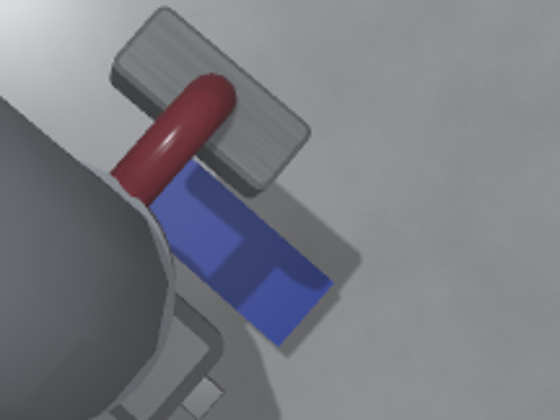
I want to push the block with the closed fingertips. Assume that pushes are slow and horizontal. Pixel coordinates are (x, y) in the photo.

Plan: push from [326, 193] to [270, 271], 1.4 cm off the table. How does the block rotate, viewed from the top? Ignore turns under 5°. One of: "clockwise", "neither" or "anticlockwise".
clockwise
